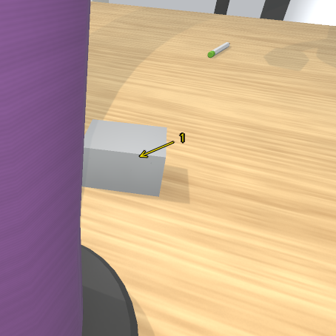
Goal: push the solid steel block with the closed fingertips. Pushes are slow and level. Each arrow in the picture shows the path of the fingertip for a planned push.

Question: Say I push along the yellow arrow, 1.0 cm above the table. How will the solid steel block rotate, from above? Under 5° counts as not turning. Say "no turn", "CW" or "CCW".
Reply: CW
